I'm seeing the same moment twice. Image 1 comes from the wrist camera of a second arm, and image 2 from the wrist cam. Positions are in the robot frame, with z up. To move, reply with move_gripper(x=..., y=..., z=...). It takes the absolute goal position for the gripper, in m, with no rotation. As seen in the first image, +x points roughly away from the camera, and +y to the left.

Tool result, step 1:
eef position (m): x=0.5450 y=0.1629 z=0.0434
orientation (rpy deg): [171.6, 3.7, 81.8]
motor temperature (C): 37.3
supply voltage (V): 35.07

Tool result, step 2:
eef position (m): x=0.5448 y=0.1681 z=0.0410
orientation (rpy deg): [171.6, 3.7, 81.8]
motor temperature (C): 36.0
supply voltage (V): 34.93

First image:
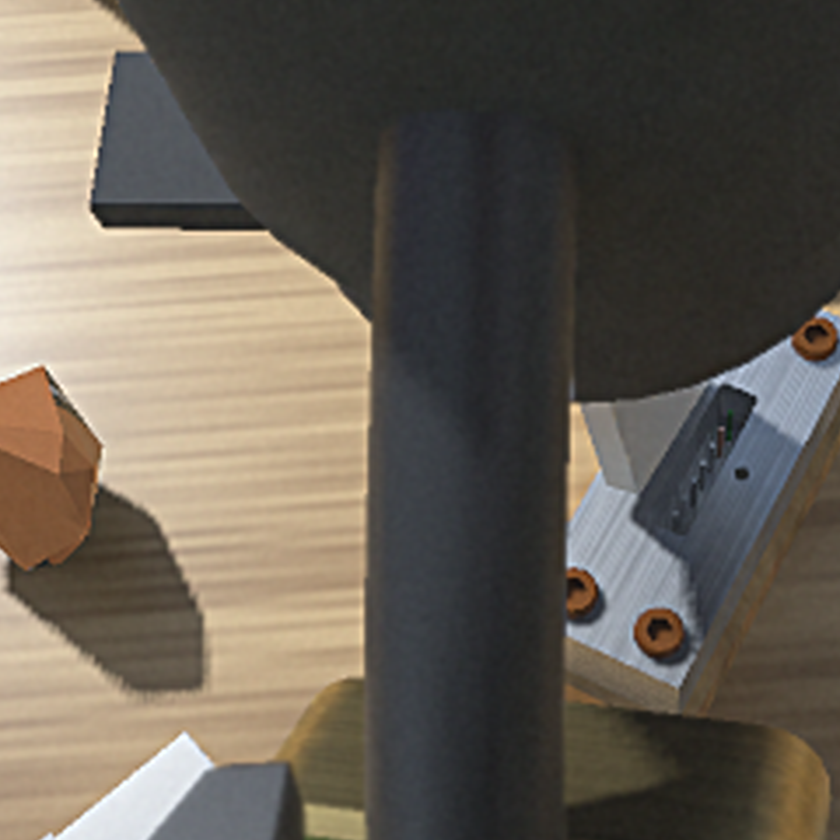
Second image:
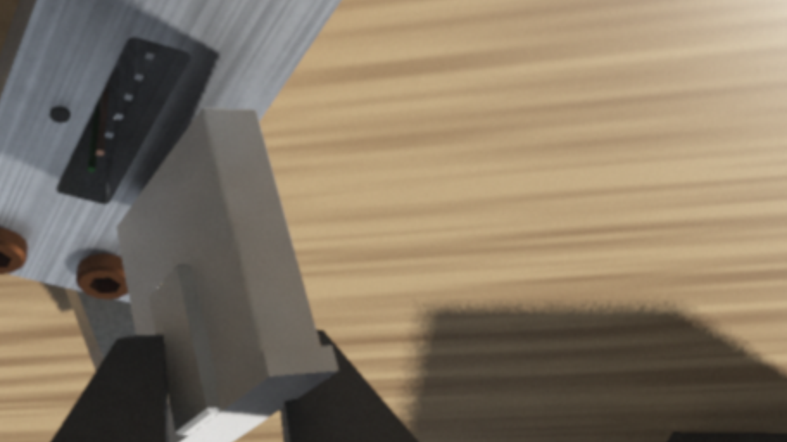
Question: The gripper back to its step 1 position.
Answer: move_gripper(x=0.5450, y=0.1629, z=0.0434)

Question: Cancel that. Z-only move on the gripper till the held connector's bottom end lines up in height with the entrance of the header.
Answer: move_gripper(x=0.5448, y=0.1681, z=0.0377)

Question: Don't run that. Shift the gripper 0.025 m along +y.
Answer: move_gripper(x=0.5448, y=0.1931, z=0.0410)
